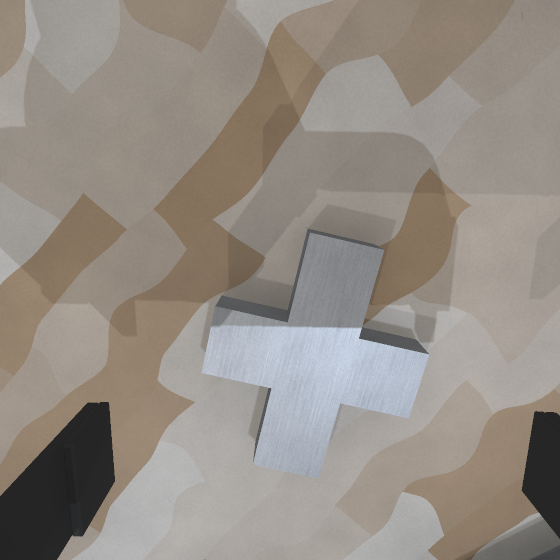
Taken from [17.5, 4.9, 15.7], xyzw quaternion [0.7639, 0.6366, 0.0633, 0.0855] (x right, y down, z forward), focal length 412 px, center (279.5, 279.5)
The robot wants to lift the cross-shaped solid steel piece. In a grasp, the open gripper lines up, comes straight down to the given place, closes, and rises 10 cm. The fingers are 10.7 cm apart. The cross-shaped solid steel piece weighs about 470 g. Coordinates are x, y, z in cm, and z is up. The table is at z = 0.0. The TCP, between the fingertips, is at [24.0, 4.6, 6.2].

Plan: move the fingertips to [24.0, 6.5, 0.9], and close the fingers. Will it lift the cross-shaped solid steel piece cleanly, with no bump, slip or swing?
No.

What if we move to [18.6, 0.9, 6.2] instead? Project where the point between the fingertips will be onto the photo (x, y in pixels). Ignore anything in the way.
[128, 268]
